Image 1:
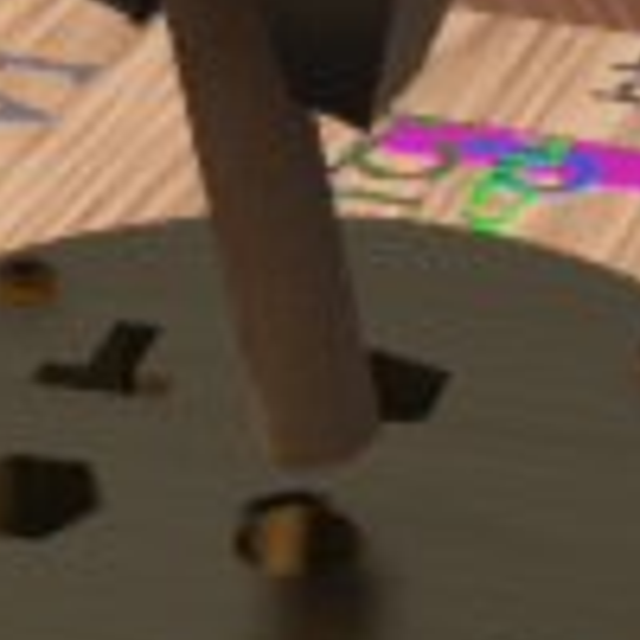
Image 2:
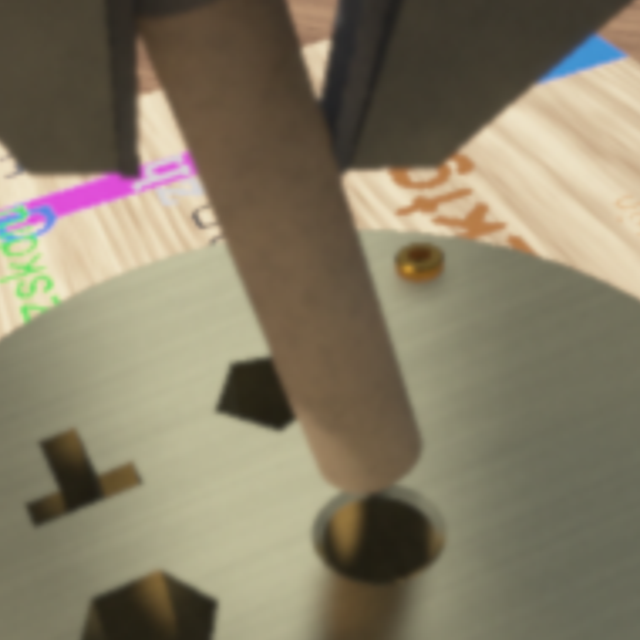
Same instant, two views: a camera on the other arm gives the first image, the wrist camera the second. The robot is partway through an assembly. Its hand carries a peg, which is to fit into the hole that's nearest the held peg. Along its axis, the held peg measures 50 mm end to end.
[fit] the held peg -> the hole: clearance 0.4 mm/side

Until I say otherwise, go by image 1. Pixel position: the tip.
[324, 451]

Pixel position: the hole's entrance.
[297, 531]

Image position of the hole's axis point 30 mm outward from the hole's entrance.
[279, 207]

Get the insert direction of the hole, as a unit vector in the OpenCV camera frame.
[-0.01, 0.80, 0.60]

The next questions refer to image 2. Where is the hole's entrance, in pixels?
[378, 532]

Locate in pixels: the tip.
[372, 460]

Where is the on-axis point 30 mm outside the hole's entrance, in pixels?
[361, 280]

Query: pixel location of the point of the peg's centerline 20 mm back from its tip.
[315, 302]

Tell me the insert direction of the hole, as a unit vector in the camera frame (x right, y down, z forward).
[0.18, 0.71, 0.69]

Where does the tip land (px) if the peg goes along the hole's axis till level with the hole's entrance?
[375, 502]

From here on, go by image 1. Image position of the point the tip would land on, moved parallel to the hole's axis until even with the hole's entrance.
[327, 512]

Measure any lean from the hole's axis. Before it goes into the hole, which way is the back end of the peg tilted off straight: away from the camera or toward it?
The back end is tilted 7° away from the camera.

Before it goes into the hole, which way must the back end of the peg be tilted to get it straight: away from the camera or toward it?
The back end must be tilted 7° toward the camera.

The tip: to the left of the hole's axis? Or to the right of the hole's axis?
Right

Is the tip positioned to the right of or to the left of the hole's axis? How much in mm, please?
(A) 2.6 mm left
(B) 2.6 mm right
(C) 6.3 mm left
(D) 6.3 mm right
B

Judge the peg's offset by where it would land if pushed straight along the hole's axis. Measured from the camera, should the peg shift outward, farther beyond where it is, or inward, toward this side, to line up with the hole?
Inward

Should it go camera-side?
Yes.

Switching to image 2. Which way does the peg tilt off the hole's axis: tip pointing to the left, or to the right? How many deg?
Right, 11°

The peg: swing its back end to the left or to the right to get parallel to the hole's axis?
Right

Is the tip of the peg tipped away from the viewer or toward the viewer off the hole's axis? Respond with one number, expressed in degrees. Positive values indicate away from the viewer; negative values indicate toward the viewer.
1

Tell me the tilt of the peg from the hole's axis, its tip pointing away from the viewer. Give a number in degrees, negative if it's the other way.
1
